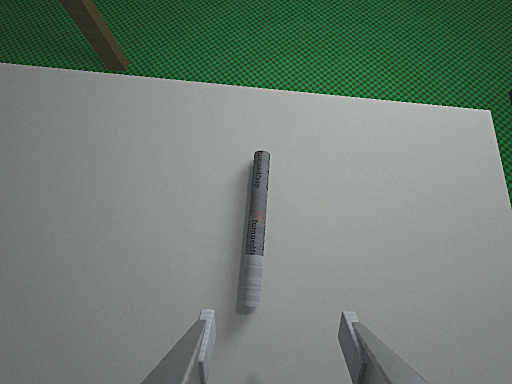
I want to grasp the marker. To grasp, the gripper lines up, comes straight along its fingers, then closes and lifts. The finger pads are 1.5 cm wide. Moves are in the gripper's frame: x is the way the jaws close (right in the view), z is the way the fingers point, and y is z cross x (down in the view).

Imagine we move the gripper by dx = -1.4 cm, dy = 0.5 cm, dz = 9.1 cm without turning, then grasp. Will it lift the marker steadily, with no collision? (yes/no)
no

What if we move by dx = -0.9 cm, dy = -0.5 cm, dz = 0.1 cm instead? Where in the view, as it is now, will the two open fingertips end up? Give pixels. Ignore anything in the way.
(197, 312) and (321, 314)

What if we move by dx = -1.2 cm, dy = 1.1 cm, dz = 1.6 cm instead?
(199, 313) and (307, 315)

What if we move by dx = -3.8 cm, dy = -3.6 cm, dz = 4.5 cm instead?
(162, 215) and (262, 216)

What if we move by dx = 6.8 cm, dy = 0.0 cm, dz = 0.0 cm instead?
(353, 324) and (478, 326)

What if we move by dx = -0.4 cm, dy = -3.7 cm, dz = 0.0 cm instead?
(201, 259) and (340, 261)

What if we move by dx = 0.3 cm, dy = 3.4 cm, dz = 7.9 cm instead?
(236, 273) and (309, 274)
